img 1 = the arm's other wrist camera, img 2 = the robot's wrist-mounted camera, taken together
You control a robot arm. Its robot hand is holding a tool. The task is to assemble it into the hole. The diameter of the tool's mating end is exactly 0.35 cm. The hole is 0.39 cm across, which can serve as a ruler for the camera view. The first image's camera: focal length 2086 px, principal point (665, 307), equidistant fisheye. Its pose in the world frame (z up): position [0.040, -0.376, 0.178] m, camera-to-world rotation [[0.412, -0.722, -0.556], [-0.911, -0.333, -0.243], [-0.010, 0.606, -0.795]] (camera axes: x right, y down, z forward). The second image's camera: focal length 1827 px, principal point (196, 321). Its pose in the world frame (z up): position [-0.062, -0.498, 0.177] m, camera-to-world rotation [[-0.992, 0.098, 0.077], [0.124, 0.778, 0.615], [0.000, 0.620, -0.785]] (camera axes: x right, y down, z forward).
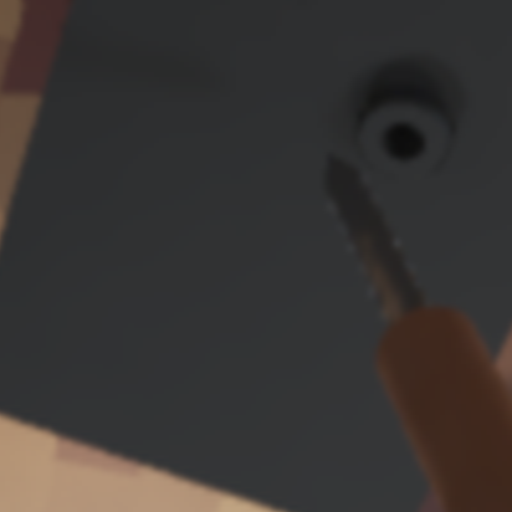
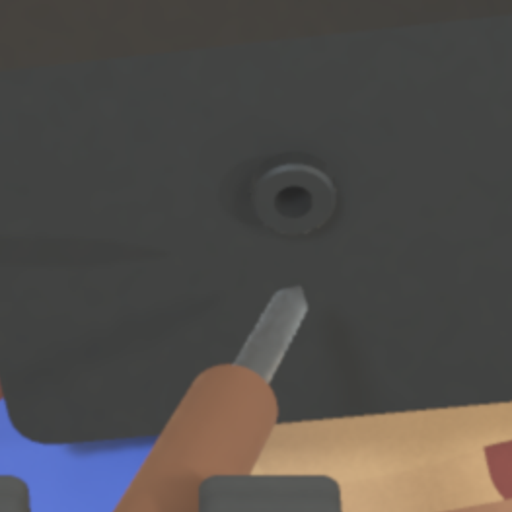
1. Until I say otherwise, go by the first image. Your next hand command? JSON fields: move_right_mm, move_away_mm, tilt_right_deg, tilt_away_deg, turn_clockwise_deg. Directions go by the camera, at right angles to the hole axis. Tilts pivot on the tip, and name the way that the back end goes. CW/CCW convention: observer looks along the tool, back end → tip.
{"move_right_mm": 5.8, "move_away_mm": 1.2, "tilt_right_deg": -20, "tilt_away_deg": 9, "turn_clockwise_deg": 0}
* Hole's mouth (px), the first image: (403, 141)
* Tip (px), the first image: (330, 156)
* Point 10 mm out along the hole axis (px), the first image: (389, 207)
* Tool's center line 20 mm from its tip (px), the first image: (391, 279)
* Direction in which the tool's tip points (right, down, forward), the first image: [-0.36, -0.52, 0.77]
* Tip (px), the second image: (298, 287)
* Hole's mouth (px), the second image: (293, 202)
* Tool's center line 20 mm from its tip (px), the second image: (257, 362)
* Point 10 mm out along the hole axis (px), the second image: (298, 262)
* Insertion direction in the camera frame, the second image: [0.00, -0.62, 0.78]
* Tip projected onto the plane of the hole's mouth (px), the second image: (296, 249)
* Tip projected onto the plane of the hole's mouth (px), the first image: (341, 115)
